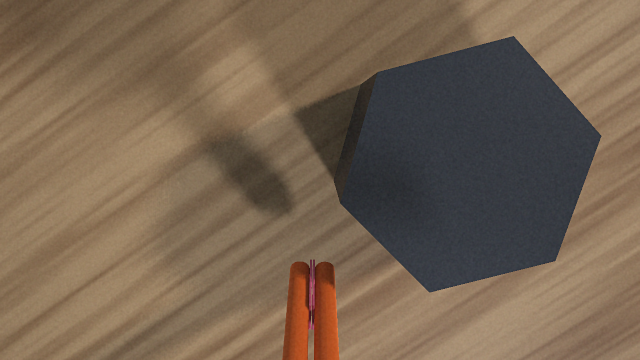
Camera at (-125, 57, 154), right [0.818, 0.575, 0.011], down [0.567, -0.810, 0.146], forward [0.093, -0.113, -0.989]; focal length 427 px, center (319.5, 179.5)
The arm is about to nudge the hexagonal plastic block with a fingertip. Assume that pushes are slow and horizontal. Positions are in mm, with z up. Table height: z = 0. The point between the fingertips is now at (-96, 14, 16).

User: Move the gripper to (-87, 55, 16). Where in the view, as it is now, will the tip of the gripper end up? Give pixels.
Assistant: (408, 187)

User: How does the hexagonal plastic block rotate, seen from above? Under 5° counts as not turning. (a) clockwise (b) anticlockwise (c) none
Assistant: c
